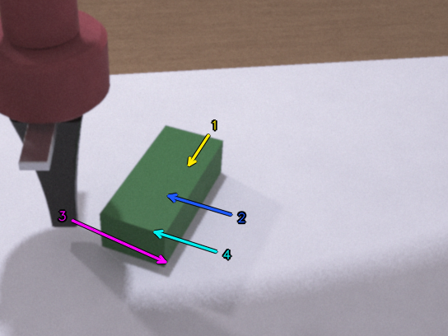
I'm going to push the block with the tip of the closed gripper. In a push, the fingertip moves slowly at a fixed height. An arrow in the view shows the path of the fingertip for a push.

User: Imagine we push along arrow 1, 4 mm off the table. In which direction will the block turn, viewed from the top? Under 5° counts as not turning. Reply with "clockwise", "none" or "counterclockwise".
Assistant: none
